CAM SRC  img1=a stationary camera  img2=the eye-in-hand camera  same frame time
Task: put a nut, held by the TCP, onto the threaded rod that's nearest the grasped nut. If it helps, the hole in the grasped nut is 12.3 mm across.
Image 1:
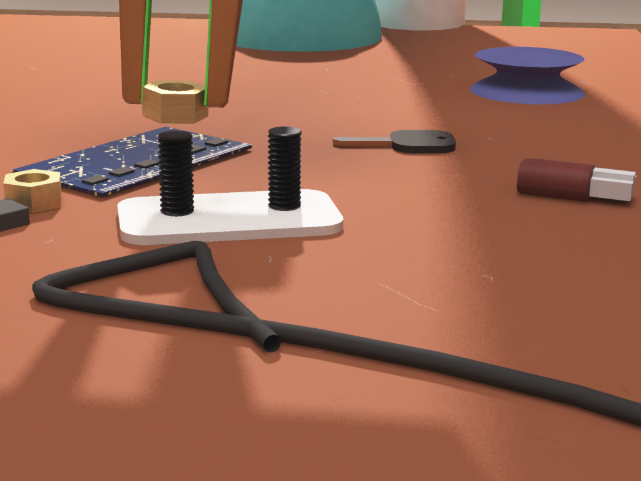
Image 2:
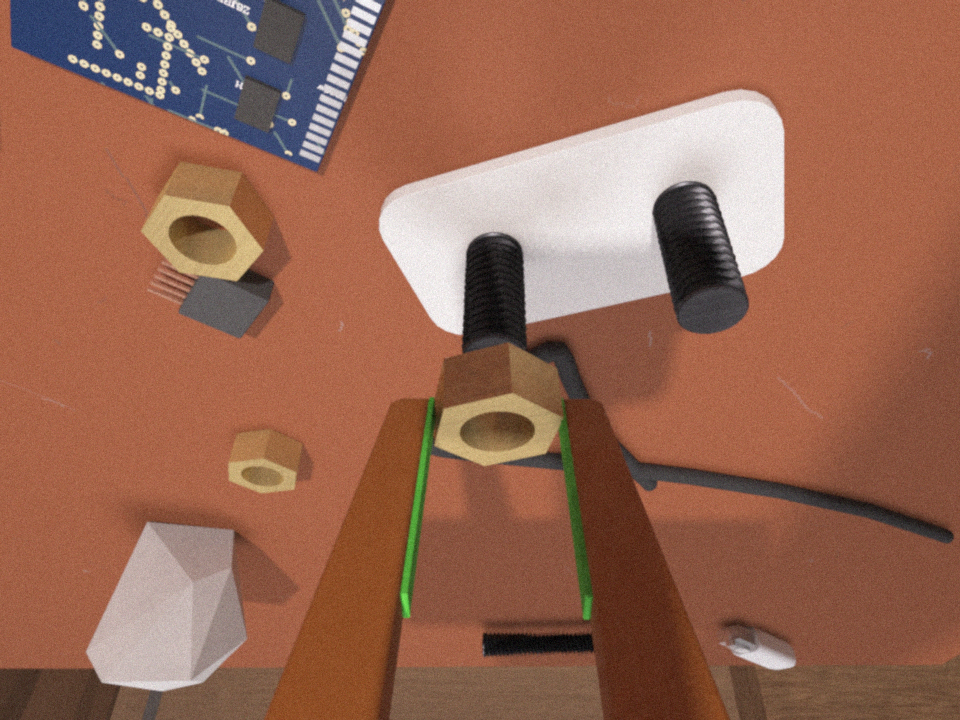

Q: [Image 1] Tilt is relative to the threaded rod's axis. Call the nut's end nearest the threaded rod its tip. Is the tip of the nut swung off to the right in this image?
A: No.
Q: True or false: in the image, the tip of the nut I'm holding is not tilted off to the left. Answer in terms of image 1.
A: False
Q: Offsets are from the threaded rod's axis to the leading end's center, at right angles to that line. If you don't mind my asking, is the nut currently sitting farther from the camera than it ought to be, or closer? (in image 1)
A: farther
